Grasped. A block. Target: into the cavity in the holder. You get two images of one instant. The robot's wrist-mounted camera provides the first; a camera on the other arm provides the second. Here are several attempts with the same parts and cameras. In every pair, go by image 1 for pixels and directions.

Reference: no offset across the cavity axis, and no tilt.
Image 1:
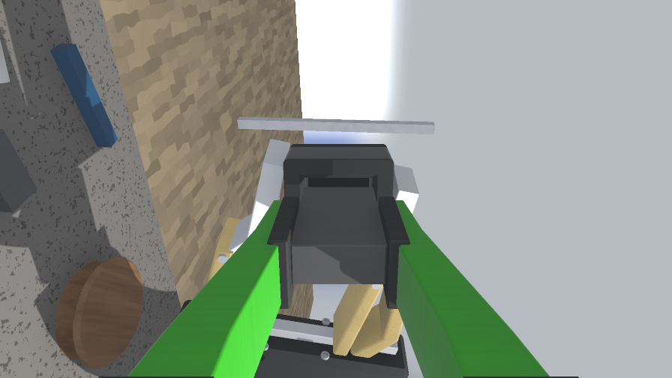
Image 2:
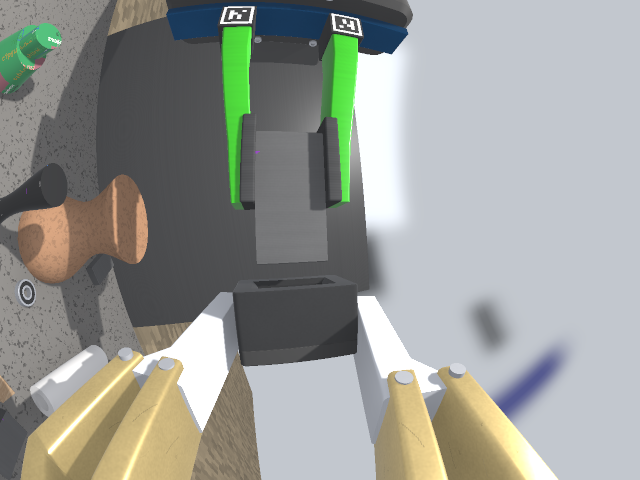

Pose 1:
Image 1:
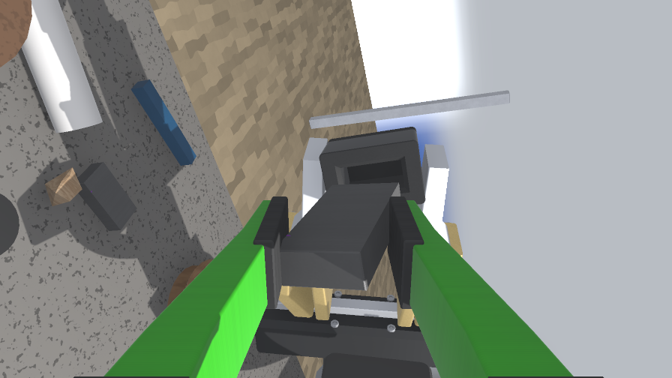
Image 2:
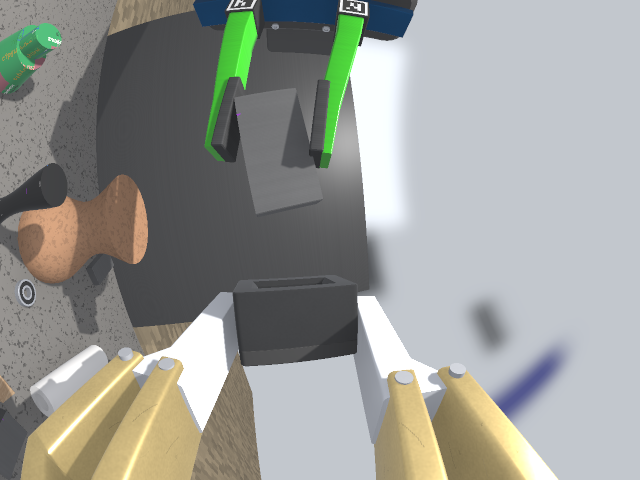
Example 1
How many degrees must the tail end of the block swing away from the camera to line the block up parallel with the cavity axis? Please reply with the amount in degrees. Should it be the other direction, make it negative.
-5

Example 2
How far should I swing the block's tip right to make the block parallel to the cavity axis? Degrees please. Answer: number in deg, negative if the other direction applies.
-11

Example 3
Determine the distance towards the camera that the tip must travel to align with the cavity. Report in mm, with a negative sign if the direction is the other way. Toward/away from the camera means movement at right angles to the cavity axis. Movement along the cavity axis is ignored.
-2

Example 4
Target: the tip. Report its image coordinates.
(367, 198)

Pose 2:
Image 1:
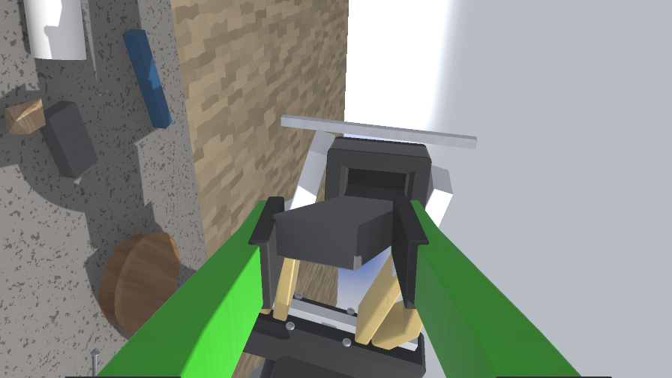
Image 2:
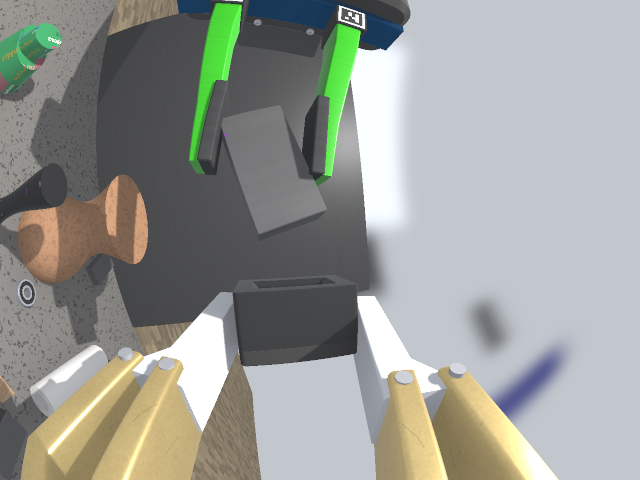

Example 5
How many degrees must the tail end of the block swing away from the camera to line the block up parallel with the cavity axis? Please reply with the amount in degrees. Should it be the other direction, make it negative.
10

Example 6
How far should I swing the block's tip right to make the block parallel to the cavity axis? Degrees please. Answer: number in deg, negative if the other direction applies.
-19

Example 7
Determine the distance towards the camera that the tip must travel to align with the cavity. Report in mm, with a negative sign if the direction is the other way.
4

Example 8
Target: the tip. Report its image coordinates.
(374, 214)

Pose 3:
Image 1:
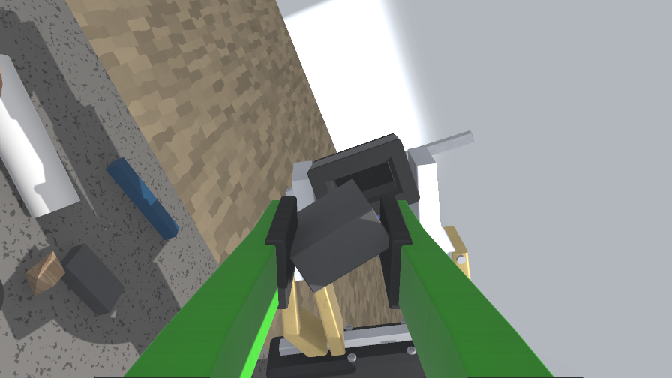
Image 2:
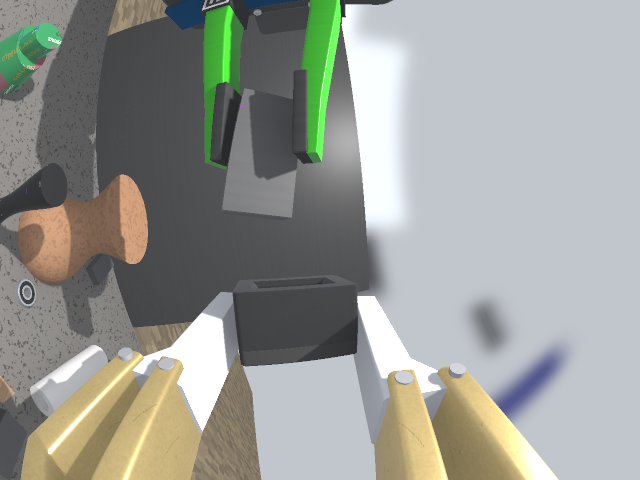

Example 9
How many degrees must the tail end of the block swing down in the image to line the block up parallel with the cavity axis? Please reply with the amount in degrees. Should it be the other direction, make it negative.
2

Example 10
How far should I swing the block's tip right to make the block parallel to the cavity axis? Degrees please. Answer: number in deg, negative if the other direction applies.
7

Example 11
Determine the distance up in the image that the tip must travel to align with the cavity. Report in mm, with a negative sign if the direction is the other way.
4

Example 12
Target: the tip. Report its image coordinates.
(331, 209)

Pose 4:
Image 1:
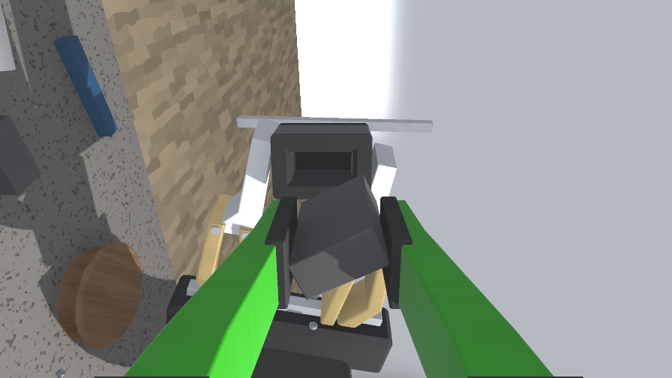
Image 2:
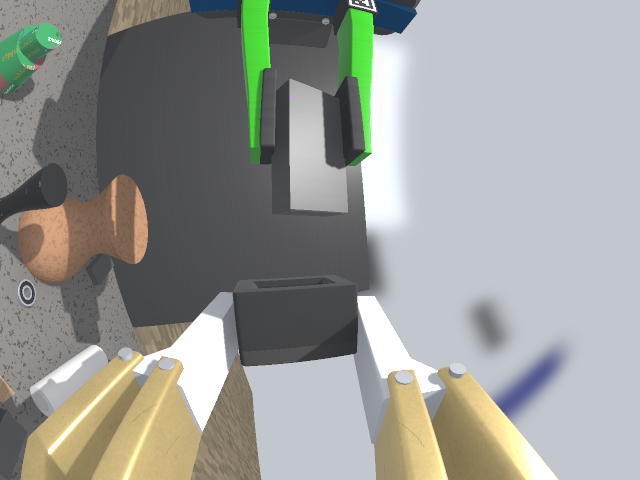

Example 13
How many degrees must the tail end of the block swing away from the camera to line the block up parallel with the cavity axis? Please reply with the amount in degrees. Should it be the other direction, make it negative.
0

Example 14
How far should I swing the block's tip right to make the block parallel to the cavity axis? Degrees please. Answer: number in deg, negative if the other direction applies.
0

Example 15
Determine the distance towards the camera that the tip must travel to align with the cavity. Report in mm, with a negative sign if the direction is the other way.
6

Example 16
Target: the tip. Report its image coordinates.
(338, 201)
